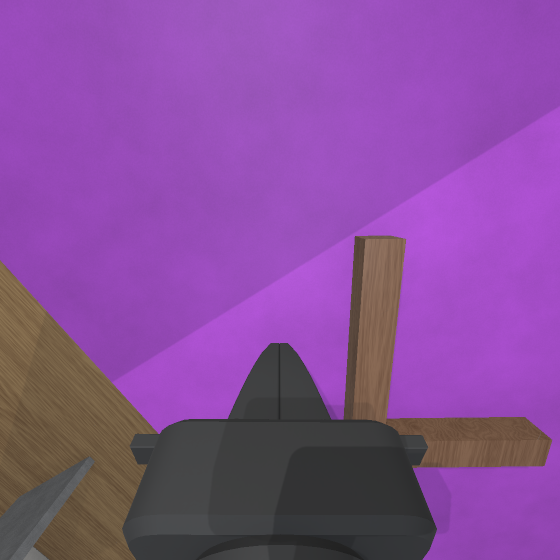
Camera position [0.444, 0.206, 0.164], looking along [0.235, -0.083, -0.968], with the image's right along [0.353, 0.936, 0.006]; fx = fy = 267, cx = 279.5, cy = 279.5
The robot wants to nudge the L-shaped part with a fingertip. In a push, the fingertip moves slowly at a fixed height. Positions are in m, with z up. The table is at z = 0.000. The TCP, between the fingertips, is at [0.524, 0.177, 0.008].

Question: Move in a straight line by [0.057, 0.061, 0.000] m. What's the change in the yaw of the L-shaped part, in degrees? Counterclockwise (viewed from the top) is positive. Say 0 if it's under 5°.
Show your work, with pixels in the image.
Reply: The push goes from [279, 347] to [393, 390].
In the image, it goes mostly right.
The center of mass is at [407, 395].
The push's line passes through the center of mass.
Pushing right, through the center of mass, slides it with almost no turn.
Answer: 0

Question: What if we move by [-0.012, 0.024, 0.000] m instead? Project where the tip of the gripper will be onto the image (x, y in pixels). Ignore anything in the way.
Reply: [308, 319]

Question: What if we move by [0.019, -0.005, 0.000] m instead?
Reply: [282, 373]
